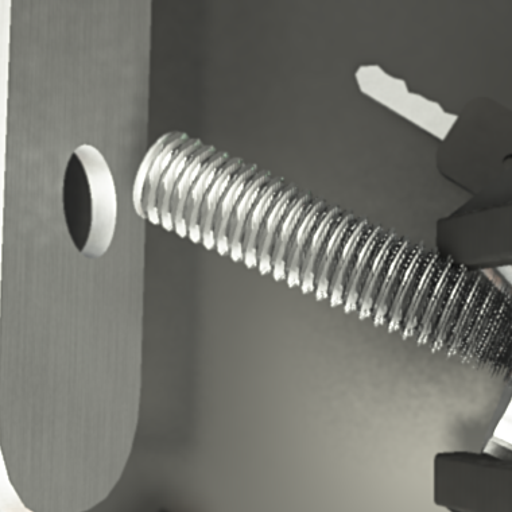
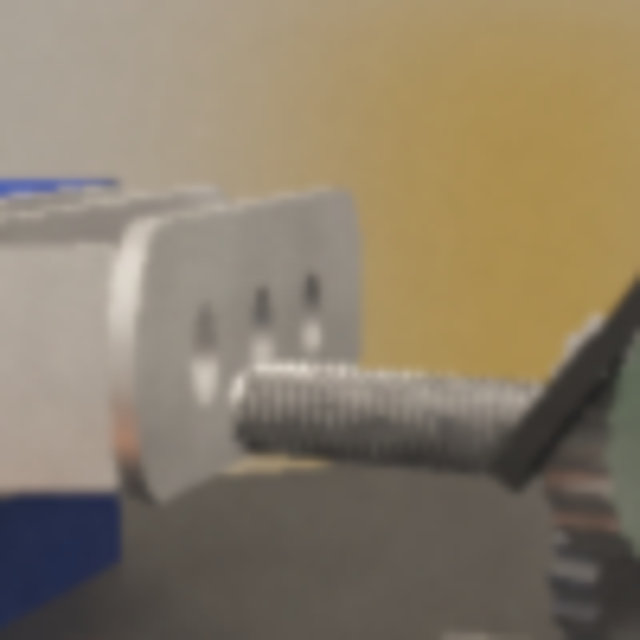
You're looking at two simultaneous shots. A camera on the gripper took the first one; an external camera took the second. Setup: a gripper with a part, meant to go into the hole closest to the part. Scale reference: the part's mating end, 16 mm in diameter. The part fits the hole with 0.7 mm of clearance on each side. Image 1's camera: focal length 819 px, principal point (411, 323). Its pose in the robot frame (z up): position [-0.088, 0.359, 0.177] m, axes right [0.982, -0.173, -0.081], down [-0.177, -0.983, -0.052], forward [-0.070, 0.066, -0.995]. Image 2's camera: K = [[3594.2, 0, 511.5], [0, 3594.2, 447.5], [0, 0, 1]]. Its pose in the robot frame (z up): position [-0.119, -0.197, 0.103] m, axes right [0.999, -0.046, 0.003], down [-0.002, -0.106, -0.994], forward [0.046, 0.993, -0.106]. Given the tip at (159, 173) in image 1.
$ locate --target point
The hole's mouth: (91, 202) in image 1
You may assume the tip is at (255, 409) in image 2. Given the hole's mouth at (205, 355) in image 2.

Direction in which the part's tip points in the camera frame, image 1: [-0.90, -0.42, 0.09]
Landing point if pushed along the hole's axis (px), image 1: (119, 174)
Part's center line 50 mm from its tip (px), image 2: (508, 429)
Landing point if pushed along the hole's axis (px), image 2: (214, 408)
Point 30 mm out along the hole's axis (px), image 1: (281, 201)
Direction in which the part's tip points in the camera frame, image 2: [-0.85, -0.07, 0.53]
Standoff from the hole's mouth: 6.9 mm
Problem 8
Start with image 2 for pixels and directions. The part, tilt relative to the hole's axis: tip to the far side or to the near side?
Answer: Far side
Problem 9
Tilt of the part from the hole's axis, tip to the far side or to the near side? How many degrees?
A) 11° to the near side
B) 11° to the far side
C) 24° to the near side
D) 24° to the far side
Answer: D
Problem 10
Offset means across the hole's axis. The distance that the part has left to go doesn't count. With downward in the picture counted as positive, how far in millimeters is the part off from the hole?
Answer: +8.9 mm
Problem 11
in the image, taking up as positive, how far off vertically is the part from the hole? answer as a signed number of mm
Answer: -8.9 mm
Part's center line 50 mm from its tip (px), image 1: (431, 298)
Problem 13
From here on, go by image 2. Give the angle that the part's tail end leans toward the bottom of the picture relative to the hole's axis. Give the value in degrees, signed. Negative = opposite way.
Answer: 3
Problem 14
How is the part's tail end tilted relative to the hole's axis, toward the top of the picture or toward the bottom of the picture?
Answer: Down
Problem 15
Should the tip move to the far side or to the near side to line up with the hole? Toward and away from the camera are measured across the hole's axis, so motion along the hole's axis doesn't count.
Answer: Near side
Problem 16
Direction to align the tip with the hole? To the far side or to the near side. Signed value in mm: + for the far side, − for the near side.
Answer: -7.5
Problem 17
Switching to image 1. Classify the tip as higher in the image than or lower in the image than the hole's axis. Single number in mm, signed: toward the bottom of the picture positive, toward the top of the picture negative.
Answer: -4.4
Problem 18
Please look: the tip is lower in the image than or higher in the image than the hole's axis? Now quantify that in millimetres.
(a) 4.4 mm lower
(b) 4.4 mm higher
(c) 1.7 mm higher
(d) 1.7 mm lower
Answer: b
